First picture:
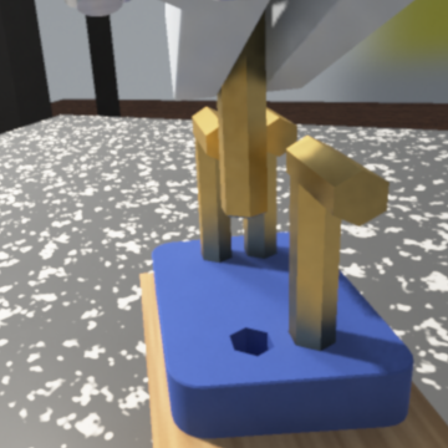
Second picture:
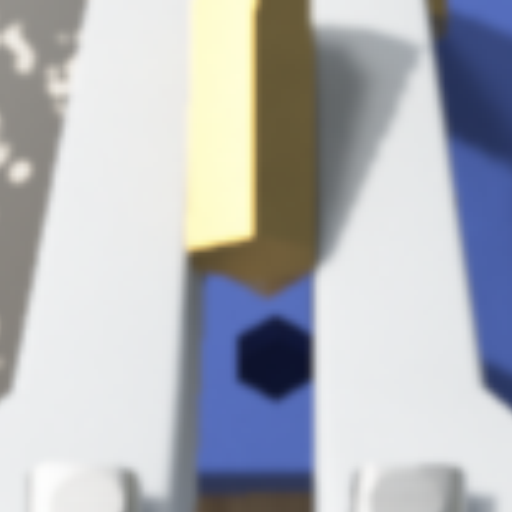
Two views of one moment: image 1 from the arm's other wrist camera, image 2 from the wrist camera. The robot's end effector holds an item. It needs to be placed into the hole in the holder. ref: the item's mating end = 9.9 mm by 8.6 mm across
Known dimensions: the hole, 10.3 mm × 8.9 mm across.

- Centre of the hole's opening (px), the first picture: (251, 341)
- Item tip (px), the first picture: (244, 211)
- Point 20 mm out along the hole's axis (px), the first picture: (249, 264)
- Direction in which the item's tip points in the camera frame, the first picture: [0.10, 0.96, 0.27]
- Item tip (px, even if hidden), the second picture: (267, 253)
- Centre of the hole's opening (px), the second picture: (275, 357)
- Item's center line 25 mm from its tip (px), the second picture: (262, 159)
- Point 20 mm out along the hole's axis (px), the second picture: (271, 314)
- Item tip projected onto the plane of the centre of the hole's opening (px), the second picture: (274, 327)
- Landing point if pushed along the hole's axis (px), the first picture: (247, 331)

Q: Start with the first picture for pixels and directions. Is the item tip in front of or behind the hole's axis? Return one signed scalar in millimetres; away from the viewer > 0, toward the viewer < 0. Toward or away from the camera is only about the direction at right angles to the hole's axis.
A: +3

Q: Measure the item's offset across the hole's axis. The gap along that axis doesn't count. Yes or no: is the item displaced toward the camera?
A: No

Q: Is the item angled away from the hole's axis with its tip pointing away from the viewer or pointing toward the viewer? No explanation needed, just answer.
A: Toward

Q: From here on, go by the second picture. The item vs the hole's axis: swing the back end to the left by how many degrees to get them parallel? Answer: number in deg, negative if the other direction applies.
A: +0.5

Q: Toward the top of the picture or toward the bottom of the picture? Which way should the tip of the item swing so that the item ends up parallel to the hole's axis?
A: Up

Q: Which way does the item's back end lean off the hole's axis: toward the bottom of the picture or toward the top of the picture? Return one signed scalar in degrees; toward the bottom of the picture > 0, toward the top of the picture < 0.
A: -3.0
